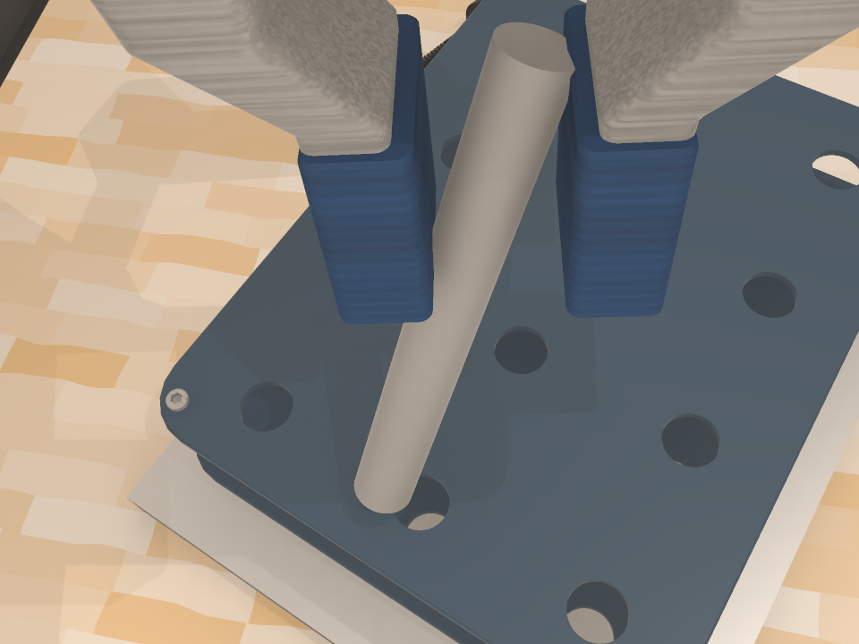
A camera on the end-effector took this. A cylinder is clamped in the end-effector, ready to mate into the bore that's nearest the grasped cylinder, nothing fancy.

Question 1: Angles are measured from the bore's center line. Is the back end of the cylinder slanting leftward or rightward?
It slants rightward.
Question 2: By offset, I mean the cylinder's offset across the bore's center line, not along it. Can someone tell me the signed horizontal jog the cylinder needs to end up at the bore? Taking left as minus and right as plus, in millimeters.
+5 mm
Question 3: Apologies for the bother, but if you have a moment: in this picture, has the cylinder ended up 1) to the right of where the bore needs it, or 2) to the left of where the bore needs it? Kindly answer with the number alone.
2
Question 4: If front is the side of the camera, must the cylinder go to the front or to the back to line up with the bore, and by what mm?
To the front, 2 mm.
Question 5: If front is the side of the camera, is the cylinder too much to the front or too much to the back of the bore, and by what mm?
Too much to the back, 2 mm.
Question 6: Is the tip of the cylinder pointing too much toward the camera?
Yes
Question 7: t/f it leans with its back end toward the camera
false
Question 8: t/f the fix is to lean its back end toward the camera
true
